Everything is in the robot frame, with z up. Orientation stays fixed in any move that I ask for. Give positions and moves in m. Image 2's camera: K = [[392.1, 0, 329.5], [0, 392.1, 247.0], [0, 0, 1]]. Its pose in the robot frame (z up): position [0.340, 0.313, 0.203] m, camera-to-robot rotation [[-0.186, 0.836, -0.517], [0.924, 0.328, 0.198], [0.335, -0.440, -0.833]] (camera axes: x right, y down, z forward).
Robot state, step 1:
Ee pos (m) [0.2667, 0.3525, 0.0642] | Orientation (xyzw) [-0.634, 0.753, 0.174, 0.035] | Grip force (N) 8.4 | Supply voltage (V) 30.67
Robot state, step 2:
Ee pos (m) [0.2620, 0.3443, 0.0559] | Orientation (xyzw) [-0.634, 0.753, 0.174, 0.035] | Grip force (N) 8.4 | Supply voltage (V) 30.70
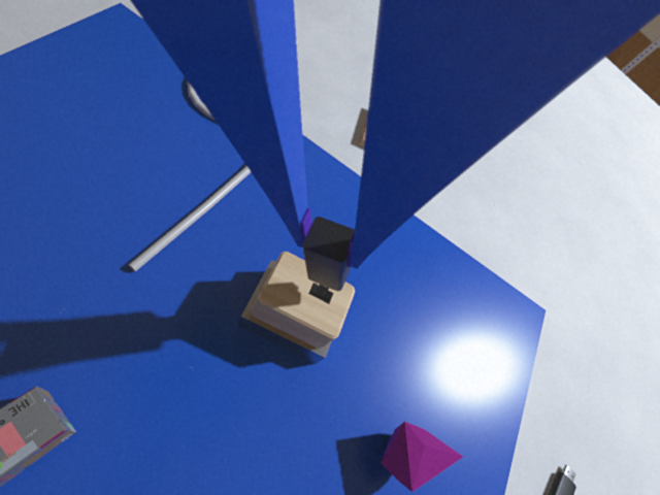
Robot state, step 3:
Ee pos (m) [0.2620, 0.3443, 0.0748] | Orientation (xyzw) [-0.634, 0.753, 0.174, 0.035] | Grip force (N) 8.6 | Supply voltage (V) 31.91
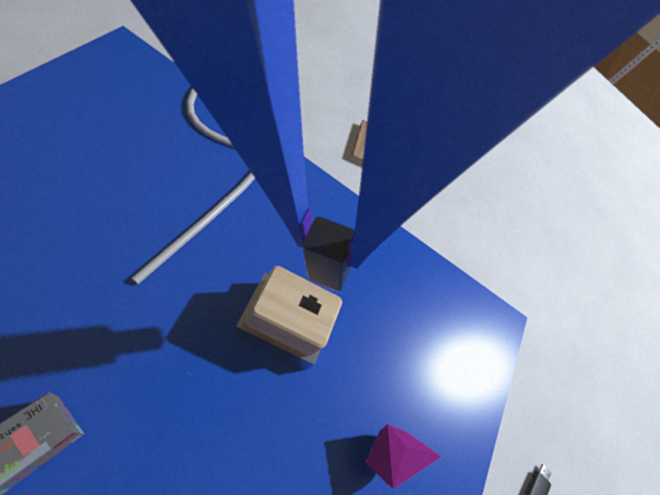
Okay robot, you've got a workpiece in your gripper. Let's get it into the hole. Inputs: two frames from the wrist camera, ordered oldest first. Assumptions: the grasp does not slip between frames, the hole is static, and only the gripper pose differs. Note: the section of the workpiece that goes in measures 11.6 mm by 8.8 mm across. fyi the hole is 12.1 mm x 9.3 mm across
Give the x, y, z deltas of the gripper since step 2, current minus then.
[0.0000, 0.0000, 0.0189]

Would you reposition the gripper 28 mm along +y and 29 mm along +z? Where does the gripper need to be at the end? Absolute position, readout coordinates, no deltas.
[0.2620, 0.3723, 0.1038]
